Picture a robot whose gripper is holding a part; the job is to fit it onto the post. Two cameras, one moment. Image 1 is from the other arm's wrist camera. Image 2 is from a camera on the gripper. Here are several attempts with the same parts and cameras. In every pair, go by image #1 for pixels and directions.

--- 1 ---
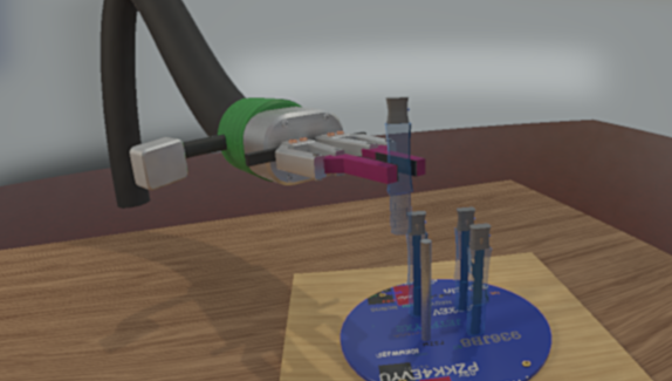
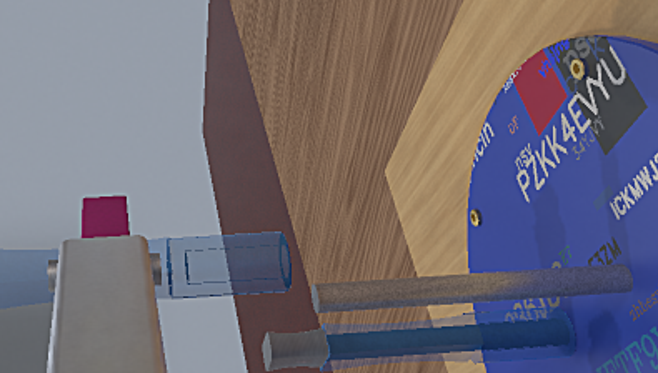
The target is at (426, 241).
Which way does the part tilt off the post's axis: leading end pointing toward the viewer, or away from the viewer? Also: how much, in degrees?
0°
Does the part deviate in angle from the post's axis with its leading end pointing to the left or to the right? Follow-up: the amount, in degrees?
0°
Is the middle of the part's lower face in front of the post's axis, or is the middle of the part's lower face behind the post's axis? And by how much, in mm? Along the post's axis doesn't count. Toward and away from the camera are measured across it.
In front, 4.9 mm
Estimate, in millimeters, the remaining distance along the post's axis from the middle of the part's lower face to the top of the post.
8.3 mm

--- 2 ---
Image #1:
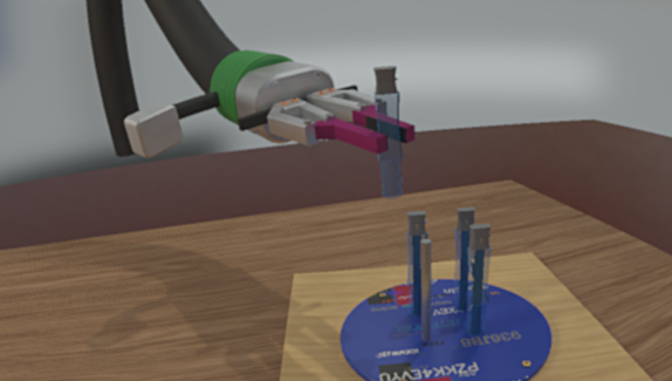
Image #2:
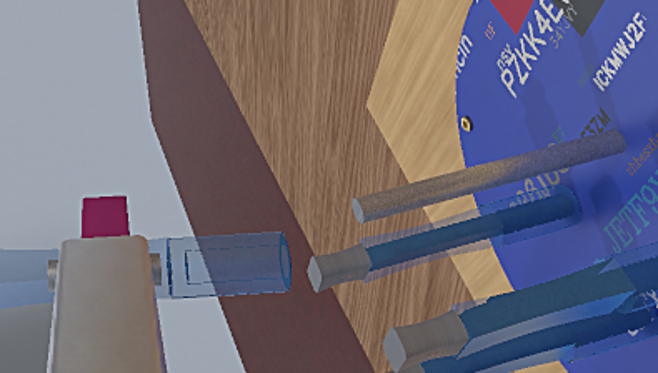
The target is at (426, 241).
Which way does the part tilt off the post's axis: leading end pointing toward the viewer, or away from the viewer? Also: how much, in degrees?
Away, 11°
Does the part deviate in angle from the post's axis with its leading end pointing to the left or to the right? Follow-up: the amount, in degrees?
Right, 1°
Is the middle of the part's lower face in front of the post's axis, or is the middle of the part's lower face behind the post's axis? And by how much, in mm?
Behind, 10.8 mm
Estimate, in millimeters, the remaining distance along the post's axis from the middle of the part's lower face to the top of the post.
25.8 mm
